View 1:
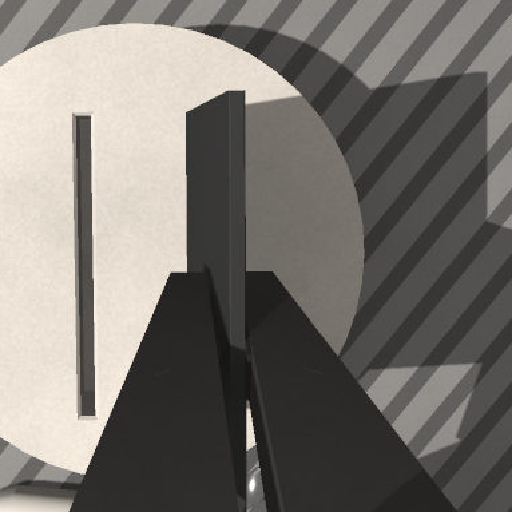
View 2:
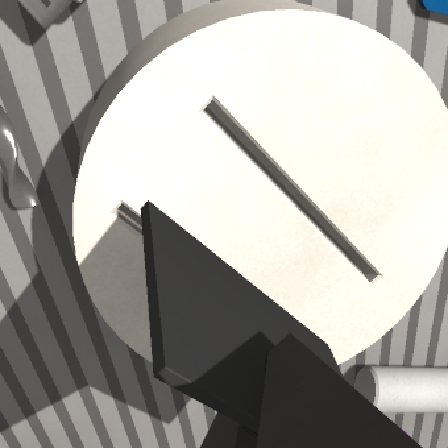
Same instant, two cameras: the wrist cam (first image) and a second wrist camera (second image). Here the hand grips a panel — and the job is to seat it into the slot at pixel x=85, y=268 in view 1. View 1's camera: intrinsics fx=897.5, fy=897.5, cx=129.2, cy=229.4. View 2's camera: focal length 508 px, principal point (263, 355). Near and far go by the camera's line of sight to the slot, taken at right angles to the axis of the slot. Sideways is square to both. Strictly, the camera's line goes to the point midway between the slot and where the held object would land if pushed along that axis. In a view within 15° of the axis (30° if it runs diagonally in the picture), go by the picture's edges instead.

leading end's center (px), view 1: (192, 270)
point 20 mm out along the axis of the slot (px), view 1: (81, 283)
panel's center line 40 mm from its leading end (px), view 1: (227, 299)
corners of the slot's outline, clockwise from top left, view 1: (75, 115), (90, 115), (95, 416), (80, 416)
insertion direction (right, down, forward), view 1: [-0.01, -0.09, 1.00]
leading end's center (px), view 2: (248, 286)
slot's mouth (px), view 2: (304, 206)
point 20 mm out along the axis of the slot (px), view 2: (332, 245)
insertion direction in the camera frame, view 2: [-0.23, -0.62, 0.75]
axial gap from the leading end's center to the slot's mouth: 7.9 mm
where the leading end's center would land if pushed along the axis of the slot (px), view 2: (241, 269)
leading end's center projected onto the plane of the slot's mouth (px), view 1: (189, 264)
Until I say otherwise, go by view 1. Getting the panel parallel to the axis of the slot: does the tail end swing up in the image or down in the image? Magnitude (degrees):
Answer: down, 1°
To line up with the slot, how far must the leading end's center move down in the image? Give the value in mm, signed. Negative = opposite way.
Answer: +0.7
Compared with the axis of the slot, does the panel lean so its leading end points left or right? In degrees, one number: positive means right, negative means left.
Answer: -3
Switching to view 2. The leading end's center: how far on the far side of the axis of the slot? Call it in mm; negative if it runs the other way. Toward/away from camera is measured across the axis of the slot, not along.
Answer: +6.5
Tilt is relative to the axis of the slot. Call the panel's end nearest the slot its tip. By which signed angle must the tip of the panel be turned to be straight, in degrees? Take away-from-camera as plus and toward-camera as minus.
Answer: +2°
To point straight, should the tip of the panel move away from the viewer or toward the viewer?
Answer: away
